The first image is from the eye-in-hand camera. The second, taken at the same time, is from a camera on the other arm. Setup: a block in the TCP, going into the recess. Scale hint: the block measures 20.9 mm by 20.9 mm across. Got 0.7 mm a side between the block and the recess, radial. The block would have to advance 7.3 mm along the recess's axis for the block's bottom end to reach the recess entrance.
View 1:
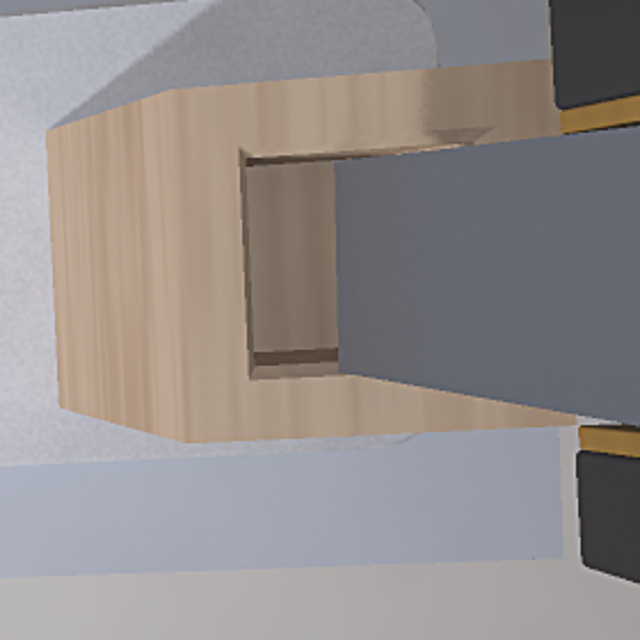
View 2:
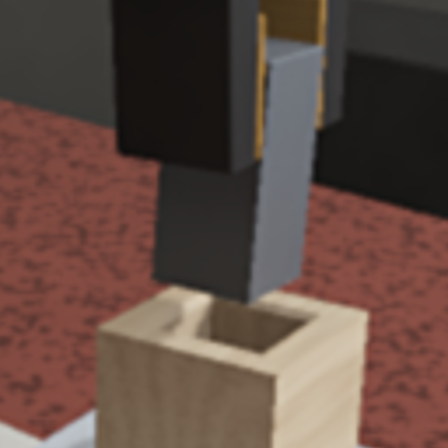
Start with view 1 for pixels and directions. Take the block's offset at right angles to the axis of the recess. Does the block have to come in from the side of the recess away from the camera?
Yes

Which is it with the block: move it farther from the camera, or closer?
Move it closer to the camera, 2.6 mm.

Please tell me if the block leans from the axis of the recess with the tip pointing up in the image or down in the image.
up

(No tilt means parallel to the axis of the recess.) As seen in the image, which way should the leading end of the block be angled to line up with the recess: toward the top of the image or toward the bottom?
bottom

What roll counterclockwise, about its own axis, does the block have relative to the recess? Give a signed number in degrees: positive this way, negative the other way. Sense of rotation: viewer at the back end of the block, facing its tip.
0

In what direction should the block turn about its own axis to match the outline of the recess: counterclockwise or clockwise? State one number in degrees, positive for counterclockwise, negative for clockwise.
0
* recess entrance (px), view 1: (371, 255)
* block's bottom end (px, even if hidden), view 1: (449, 260)
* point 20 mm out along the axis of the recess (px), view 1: (523, 250)
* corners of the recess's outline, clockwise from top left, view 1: (252, 157), (483, 139), (491, 354), (261, 367)
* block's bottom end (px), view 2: (226, 280)
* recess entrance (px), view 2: (234, 320)
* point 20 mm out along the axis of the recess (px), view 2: (239, 220)
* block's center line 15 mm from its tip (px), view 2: (232, 204)
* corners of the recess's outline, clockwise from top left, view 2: (153, 324), (211, 291), (313, 315), (258, 351)
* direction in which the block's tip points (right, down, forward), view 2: [-0.04, 0.94, 0.34]
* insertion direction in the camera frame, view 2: [-0.01, 0.94, 0.35]
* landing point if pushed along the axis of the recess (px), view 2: (224, 315)
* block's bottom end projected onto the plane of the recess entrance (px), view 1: (398, 261)

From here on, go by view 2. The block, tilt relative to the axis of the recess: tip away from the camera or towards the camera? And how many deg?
1° towards
